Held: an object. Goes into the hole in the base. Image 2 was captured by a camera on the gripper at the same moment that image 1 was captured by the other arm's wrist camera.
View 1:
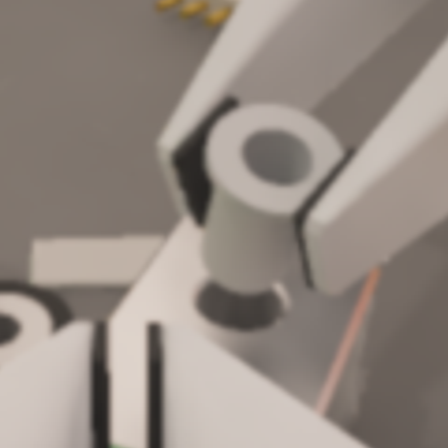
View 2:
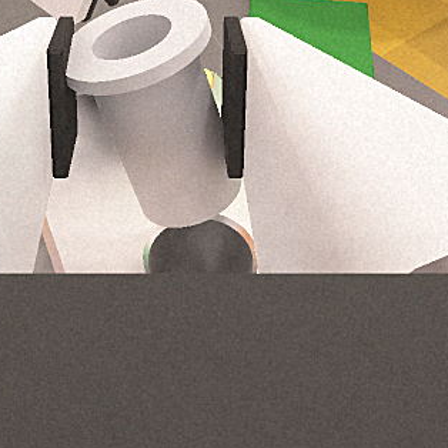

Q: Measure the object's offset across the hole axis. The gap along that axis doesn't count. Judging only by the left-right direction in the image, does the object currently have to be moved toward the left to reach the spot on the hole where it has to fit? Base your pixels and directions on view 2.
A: No

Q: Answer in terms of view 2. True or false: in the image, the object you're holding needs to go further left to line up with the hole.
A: False

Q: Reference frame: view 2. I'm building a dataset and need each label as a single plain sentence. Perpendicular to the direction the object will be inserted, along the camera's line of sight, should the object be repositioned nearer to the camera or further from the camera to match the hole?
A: It should be repositioned nearer to the camera.

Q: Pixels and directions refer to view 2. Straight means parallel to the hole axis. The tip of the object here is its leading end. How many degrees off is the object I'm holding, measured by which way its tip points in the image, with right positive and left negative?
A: 18.6°

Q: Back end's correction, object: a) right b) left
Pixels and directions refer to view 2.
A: a

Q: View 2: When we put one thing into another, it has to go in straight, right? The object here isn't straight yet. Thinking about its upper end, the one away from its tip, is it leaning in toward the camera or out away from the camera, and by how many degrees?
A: Out away from the camera, 10.6 degrees.
